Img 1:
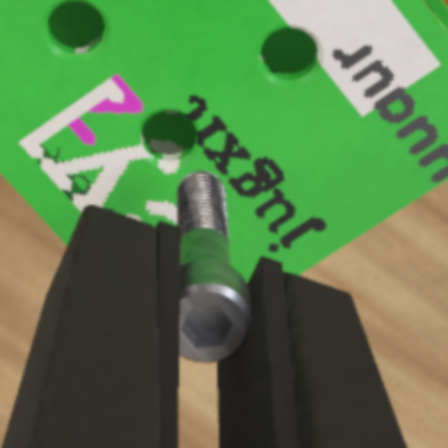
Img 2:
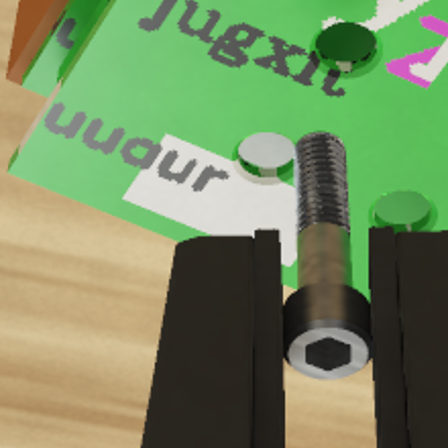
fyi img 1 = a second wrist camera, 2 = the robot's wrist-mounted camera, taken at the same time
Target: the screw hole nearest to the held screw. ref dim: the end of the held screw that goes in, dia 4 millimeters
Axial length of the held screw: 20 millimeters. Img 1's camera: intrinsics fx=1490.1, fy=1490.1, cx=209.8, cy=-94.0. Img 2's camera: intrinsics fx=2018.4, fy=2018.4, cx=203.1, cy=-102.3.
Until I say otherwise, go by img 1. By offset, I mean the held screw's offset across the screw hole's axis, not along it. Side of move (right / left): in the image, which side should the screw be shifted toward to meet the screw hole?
Left
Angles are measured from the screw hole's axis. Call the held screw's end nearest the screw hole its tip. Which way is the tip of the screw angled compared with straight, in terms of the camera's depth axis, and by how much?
Away from the camera, 3°
